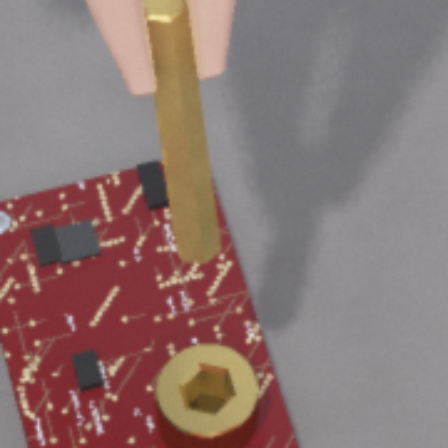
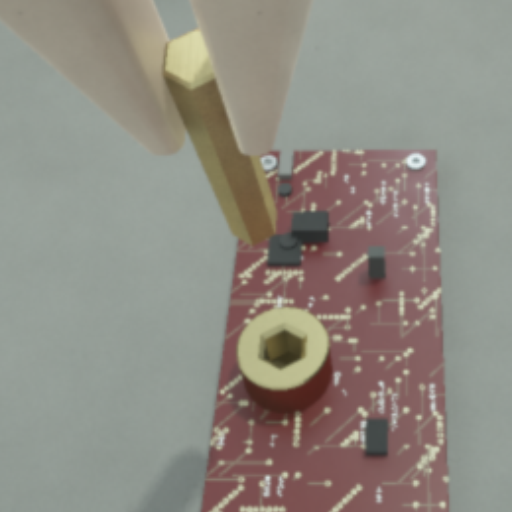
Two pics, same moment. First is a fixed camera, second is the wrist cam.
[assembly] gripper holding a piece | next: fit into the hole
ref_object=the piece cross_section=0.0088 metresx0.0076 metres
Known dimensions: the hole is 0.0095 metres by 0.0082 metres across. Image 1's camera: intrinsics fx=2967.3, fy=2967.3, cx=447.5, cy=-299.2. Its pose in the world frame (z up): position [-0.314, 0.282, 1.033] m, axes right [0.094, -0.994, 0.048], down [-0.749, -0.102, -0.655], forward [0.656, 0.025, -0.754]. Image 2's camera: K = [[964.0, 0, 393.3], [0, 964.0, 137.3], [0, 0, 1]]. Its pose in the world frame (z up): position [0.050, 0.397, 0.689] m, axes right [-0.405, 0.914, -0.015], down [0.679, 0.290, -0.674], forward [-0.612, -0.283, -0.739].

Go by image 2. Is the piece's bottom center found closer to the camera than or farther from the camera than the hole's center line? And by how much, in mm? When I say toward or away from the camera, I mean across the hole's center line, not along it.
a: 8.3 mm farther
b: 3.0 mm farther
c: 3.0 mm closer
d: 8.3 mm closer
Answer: c

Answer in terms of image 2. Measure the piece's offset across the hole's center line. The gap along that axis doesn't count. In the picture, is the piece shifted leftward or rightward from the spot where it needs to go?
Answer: It's shifted leftward.

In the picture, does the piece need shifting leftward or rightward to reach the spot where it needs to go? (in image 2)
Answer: It needs shifting rightward.

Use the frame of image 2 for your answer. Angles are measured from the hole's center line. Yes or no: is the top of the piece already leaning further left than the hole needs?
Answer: yes

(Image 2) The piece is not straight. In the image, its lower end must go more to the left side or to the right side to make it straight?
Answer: left

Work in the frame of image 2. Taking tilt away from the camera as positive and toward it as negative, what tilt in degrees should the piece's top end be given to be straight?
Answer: +16°

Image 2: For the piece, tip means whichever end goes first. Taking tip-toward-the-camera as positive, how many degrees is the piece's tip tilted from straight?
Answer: -16 degrees
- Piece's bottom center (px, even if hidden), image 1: [198, 250]
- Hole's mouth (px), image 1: [206, 388]
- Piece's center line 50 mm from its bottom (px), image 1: [169, 41]
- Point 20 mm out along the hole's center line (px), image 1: [205, 338]
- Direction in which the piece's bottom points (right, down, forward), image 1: [0.06, 0.83, 0.55]
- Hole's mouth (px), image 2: [282, 345]
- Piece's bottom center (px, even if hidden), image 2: [254, 223]
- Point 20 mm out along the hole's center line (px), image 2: [272, 294]
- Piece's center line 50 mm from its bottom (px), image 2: [205, 89]
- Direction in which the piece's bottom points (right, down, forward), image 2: [0.00, 0.43, 0.90]
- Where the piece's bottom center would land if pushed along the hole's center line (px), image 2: [281, 358]
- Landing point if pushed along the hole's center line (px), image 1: [202, 375]

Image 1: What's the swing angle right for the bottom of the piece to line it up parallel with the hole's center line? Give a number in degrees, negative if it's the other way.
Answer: -5

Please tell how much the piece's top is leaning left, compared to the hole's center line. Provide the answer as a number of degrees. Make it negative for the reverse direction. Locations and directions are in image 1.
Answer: 5
